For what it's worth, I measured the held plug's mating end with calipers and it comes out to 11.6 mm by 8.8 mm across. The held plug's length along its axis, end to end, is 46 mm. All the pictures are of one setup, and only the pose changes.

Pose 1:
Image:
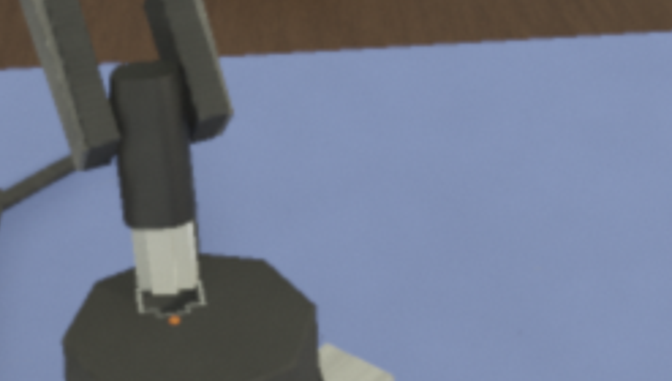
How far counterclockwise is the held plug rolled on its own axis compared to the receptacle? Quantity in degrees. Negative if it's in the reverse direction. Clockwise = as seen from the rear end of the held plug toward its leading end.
-12

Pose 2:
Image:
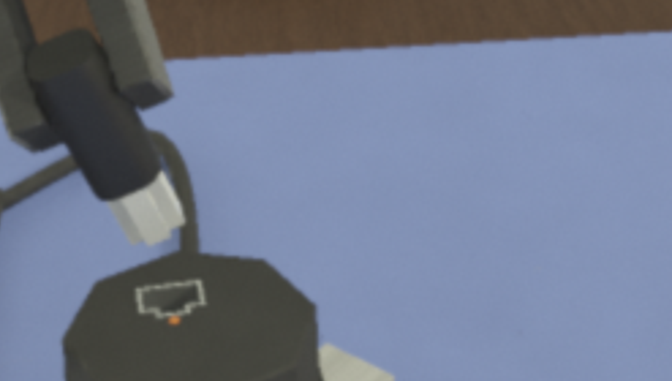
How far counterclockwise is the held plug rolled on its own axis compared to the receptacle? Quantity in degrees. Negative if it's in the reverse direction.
1

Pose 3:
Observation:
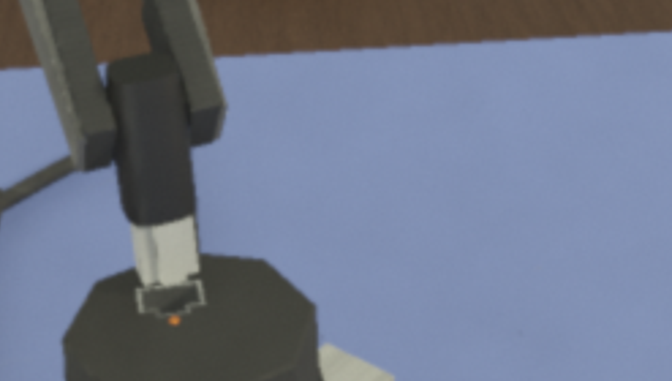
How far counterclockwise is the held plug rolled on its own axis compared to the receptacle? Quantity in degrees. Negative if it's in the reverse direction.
11
